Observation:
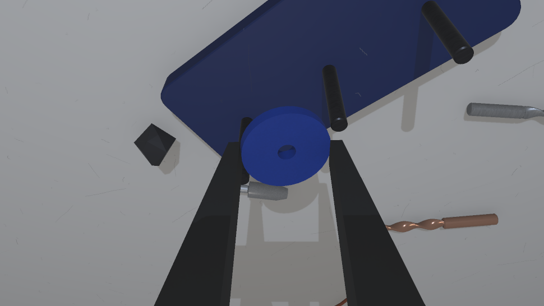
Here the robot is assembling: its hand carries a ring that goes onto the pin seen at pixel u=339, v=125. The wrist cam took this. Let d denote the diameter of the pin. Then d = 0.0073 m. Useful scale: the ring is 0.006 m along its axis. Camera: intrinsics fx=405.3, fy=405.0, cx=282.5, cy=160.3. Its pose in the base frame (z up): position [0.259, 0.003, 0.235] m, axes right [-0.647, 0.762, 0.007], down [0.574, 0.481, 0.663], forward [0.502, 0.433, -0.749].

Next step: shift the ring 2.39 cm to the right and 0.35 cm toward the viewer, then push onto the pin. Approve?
No. Tilt the ring's tail end 10° to the left, pivoting on its leading end. Then make that move, and slide it straight on.
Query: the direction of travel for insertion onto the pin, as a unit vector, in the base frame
[0.00, 0.00, -1.00]
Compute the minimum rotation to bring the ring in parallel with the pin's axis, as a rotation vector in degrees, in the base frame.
[6, 8, 0]
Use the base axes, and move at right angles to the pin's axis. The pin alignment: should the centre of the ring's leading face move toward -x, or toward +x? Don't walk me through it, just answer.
-x
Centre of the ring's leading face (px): (284, 144)
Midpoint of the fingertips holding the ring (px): (285, 151)
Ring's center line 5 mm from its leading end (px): (286, 151)
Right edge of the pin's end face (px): (346, 124)
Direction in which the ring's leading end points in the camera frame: [-0.17, -0.62, 0.77]
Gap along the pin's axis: 0.42 cm
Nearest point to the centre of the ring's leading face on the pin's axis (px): (340, 131)
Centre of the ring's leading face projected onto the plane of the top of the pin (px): (284, 137)
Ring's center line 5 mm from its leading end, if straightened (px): (284, 151)
